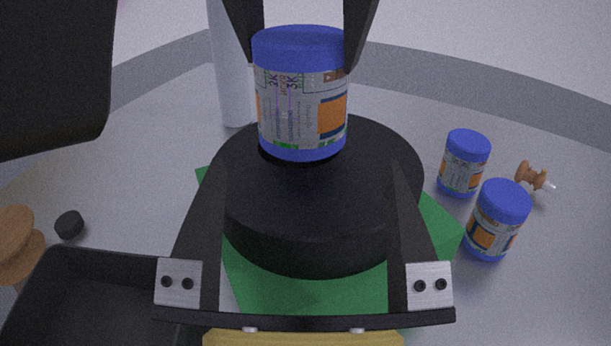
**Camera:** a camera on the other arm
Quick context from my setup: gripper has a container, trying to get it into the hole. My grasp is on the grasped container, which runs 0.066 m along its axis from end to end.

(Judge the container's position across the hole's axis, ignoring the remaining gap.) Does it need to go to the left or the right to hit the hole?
left
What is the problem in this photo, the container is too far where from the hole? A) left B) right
B
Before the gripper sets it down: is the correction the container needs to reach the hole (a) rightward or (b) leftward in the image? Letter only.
b
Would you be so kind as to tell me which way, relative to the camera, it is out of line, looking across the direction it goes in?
Toward the camera
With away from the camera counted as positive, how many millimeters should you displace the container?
12 mm
